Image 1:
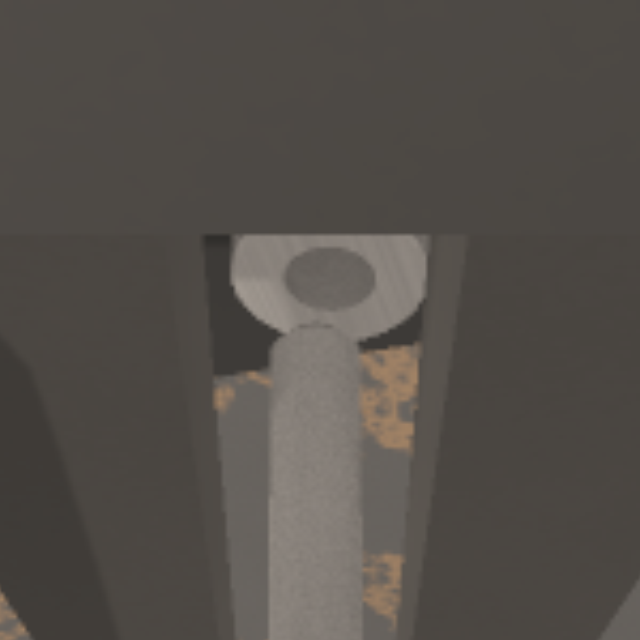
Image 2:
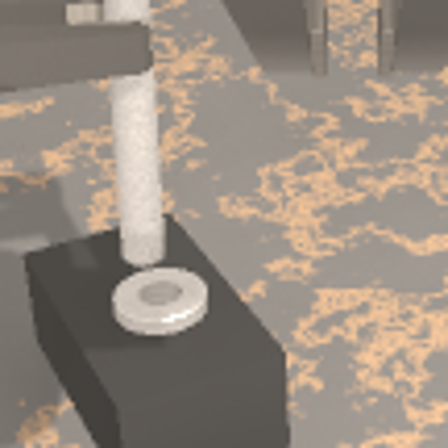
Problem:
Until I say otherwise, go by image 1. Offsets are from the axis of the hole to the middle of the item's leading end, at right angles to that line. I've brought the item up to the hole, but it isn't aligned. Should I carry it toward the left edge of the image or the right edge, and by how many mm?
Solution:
The right edge, 1.3 mm
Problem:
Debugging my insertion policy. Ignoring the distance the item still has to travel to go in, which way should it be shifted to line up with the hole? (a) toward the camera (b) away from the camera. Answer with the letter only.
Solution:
b
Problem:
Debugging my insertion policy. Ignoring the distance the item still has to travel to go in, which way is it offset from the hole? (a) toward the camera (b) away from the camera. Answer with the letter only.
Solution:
a
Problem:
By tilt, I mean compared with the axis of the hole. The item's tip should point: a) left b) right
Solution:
b
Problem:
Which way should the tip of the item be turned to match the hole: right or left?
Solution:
Right
